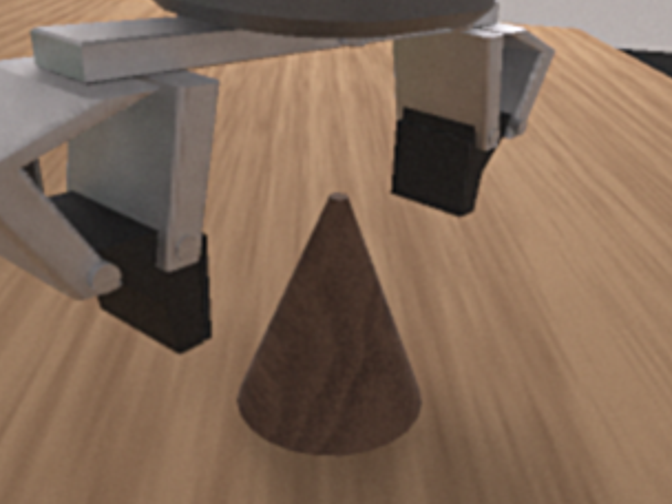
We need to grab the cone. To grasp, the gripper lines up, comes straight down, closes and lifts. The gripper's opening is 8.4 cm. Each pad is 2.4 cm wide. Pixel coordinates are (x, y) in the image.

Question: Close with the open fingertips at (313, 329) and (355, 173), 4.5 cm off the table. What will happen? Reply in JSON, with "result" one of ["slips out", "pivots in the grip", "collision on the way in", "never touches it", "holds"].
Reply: {"result": "holds"}
